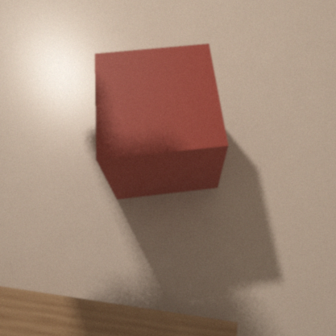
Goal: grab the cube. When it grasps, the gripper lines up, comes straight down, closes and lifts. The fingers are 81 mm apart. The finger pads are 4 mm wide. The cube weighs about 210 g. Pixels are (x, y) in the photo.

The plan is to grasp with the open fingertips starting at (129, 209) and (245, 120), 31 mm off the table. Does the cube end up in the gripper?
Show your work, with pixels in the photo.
Way in: clear.
The fingers overlap it by 30 mm from their tips.
They meet a corner or a slope.
That's too steep for friction to hold.
Answer: No.
